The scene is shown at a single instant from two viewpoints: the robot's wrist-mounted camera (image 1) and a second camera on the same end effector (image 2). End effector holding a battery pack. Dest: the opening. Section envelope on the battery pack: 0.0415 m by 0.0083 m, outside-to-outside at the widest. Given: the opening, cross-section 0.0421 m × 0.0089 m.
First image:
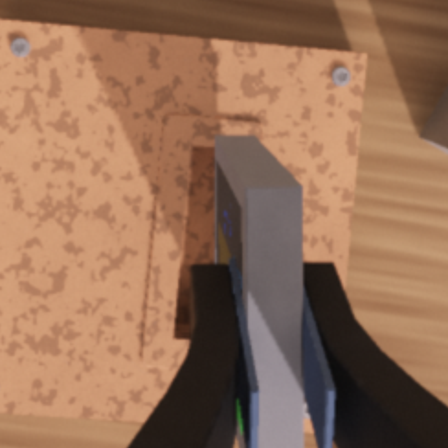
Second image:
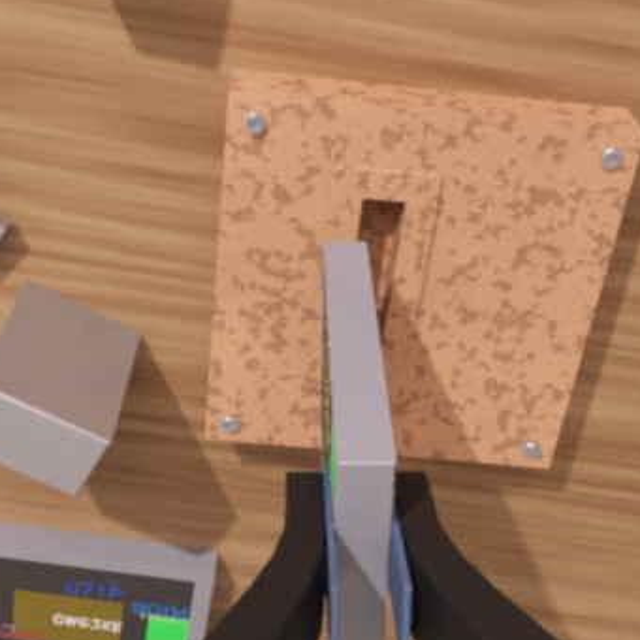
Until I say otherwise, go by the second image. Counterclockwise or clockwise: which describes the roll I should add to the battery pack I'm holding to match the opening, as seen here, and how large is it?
Clockwise, 6°.
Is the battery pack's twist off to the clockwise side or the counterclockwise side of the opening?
counterclockwise
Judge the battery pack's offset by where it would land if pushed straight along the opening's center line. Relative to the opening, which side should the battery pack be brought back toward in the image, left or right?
Right
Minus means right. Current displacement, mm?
6 mm
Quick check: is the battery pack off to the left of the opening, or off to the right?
It's off to the left.
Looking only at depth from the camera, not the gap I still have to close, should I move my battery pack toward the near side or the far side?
Toward the near side.
